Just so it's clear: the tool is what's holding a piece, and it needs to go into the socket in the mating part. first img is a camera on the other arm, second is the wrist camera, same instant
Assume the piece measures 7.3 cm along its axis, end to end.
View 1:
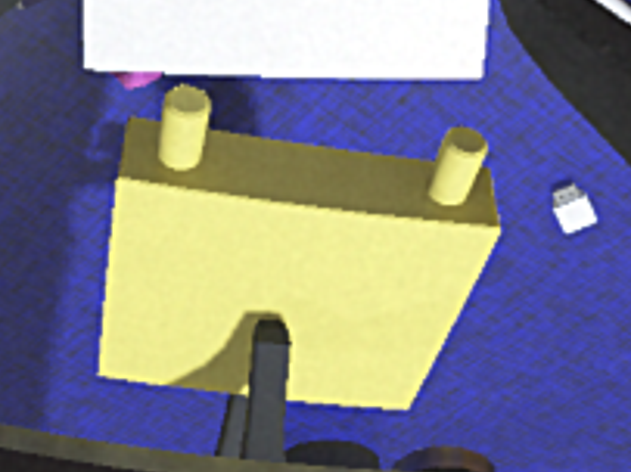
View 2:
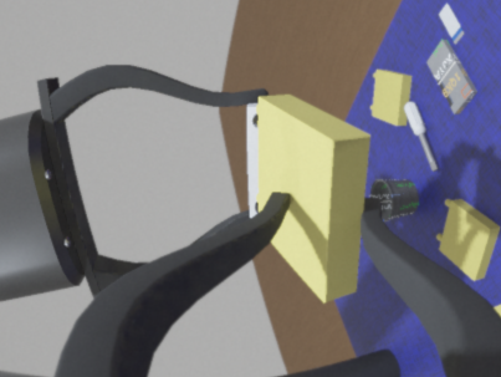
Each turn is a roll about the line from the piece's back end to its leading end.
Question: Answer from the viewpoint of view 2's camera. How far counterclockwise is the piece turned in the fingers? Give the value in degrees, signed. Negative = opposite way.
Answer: -1.7

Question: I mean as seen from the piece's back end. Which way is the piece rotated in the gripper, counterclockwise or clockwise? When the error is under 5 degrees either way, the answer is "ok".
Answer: ok

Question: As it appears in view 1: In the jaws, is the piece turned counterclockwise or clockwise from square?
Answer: Counterclockwise

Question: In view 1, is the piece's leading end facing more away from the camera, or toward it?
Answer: Toward
